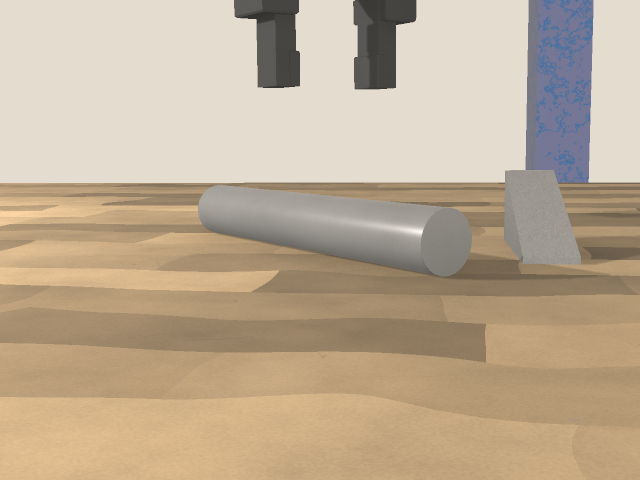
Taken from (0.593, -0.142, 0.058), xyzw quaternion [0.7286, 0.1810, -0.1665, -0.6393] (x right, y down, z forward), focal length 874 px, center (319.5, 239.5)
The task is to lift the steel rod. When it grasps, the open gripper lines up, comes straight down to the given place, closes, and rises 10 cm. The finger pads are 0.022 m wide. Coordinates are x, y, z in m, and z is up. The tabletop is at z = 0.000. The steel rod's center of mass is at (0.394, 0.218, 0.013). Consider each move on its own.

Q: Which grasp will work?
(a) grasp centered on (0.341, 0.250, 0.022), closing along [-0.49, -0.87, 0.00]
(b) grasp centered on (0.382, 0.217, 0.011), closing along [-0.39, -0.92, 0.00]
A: (b)

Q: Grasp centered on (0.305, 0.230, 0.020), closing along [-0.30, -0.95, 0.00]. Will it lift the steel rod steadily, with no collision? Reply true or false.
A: false

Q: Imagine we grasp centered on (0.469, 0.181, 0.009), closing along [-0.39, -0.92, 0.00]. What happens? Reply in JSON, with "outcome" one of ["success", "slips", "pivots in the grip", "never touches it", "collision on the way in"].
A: {"outcome": "pivots in the grip"}

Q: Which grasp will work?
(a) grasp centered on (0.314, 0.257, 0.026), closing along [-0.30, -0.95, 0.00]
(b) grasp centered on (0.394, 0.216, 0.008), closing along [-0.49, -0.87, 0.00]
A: (b)
